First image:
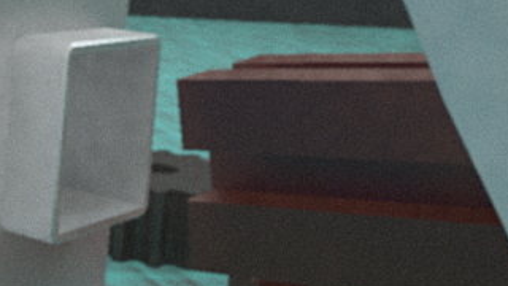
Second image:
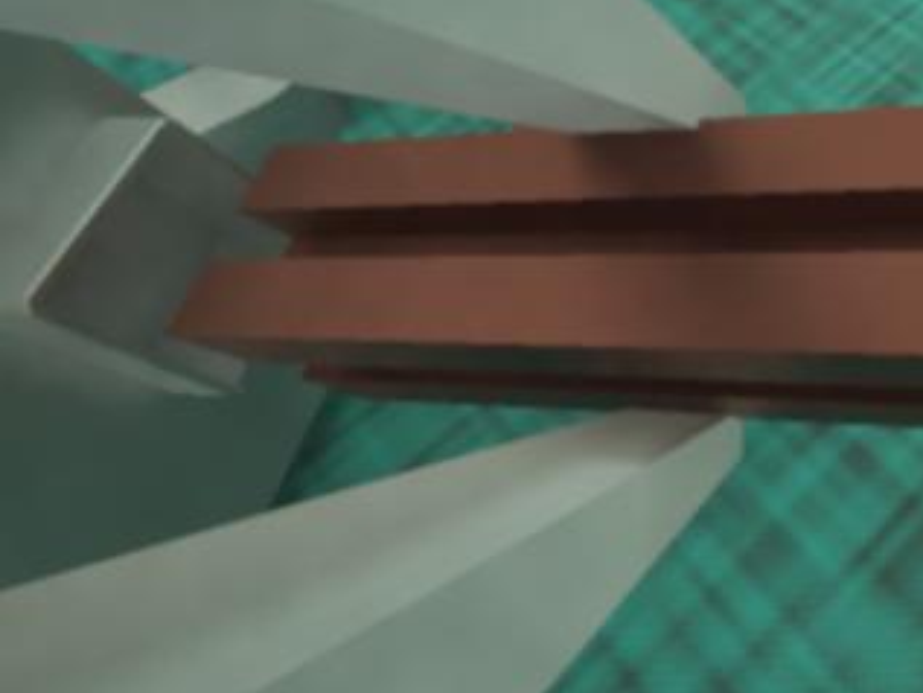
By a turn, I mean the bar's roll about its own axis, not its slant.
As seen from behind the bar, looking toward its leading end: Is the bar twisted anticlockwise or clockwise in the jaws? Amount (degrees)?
clockwise, 27.3°
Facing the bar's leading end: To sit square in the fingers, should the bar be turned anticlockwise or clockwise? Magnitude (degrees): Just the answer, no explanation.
clockwise, 27.3°
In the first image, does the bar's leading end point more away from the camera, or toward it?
away
